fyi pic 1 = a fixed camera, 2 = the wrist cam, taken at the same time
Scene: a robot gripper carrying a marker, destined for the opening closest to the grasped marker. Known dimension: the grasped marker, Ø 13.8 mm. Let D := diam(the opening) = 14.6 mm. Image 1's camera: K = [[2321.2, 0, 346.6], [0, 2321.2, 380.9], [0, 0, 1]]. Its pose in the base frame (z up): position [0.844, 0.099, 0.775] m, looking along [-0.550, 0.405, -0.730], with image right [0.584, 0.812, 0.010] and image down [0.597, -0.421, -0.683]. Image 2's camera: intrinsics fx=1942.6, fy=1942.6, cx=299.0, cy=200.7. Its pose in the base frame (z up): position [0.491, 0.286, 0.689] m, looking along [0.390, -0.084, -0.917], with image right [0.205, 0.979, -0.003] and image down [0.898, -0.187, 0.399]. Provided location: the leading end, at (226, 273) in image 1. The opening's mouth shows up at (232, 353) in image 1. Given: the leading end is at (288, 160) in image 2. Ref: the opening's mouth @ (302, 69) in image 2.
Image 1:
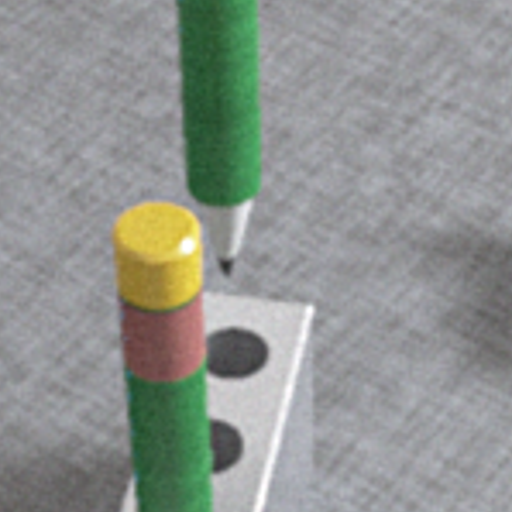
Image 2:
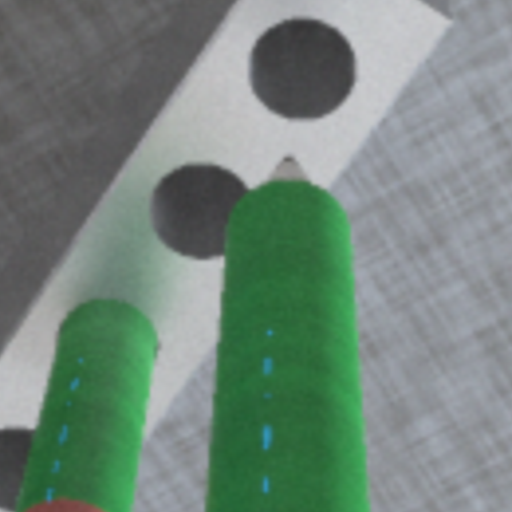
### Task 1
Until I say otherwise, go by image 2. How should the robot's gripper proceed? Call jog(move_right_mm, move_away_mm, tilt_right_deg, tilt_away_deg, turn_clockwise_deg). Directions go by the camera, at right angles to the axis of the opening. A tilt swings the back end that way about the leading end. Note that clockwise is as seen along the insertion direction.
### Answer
jog(1.6, -2.8, 0, 1, 0)
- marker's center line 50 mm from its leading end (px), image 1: (219, 63)
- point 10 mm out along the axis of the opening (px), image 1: (231, 317)
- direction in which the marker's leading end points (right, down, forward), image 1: [-0.01, 0.69, 0.72]
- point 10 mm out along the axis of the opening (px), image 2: (302, 96)
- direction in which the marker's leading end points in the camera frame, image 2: [0.00, -0.39, 0.92]
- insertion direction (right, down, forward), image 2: [0.00, -0.40, 0.92]
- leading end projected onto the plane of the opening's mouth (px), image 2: (290, 89)
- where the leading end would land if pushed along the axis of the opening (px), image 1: (230, 365)
